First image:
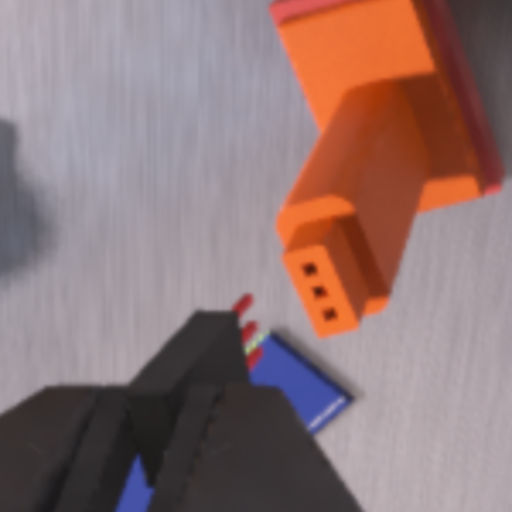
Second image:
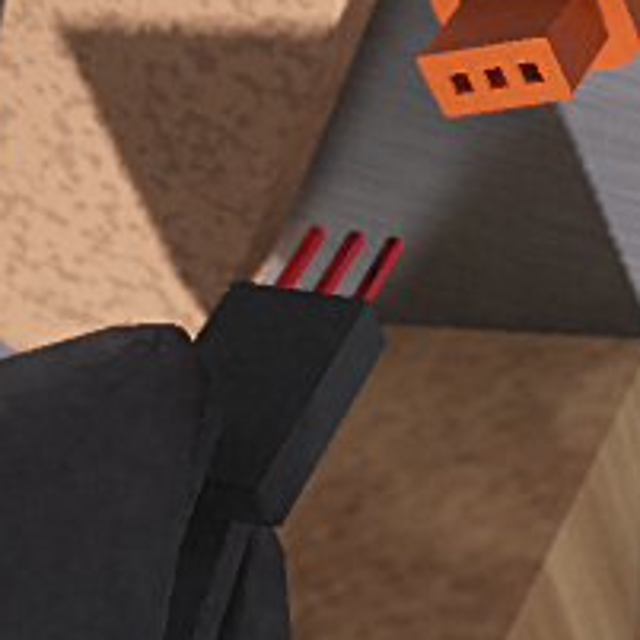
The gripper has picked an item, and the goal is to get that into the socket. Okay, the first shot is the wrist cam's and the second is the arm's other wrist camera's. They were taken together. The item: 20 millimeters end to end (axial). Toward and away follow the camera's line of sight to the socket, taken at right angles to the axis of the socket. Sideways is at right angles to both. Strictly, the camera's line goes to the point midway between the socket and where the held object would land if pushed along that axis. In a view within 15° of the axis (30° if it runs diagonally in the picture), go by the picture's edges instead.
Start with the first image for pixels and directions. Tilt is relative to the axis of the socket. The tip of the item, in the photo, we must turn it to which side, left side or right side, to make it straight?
left
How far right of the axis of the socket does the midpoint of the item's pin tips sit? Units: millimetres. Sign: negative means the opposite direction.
-4.3
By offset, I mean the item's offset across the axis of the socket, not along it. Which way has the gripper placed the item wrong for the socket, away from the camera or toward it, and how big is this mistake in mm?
Toward the camera, 2.0 mm.
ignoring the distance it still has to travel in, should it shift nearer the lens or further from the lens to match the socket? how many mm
further from the lens, 2.0 mm
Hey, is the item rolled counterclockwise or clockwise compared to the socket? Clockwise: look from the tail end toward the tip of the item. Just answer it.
Clockwise
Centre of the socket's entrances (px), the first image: (320, 292)
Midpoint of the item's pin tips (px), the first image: (253, 324)
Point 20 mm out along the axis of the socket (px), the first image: (276, 399)
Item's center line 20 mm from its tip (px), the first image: (157, 441)
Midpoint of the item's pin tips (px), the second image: (357, 235)
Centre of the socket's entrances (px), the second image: (494, 77)
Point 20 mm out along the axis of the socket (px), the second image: (360, 271)
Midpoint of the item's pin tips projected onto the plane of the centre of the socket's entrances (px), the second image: (447, 109)
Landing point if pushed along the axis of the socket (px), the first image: (286, 256)
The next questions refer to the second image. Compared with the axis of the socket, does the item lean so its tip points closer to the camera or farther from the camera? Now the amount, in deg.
Closer, 7°
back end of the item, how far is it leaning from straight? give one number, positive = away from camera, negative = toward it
+7°
